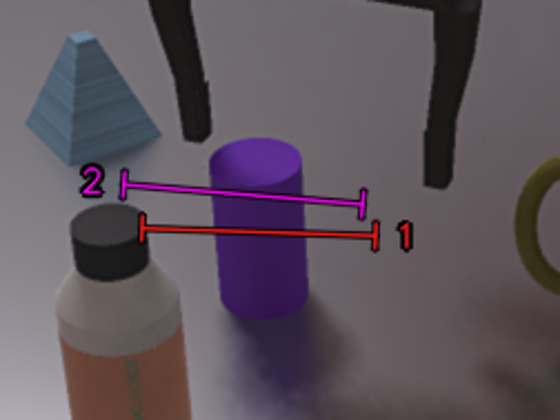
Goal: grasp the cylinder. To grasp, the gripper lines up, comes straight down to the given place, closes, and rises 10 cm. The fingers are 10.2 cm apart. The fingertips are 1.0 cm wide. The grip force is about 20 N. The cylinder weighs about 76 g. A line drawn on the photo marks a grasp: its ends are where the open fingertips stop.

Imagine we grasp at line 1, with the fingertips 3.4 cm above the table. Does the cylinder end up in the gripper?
Yes.
